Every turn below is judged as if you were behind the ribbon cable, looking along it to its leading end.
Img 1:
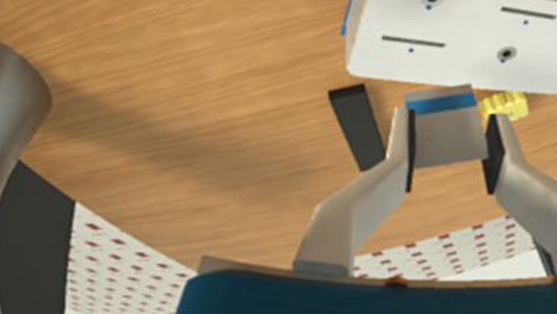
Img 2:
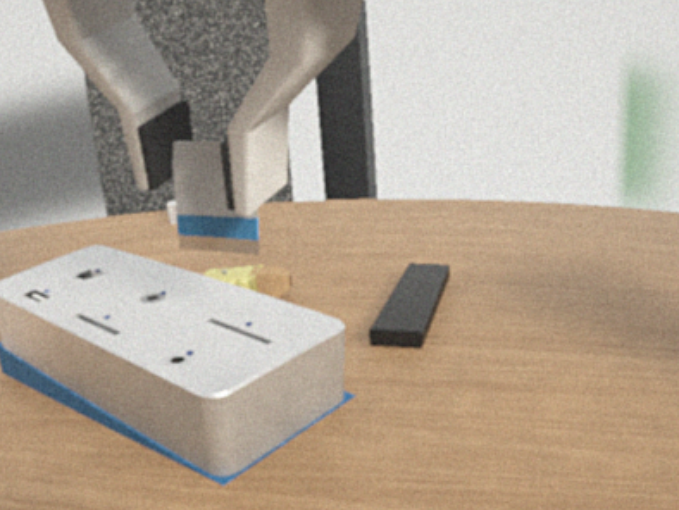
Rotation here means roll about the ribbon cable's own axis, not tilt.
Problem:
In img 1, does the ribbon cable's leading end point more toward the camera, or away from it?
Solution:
away

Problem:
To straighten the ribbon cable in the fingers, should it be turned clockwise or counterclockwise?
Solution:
clockwise
